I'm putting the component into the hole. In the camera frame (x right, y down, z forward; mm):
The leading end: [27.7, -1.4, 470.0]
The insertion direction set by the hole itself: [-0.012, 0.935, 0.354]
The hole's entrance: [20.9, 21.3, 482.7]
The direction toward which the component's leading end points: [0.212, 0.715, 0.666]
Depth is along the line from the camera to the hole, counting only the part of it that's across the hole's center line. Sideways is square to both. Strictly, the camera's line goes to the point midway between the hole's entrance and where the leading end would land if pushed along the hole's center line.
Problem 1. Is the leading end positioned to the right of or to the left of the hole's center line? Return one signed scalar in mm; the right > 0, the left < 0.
7
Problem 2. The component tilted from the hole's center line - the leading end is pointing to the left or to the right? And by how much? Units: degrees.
right, 12°
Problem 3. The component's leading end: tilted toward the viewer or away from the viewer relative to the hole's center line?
away
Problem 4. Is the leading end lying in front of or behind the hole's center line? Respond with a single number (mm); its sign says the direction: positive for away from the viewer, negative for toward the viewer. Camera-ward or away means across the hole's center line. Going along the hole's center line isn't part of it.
-3
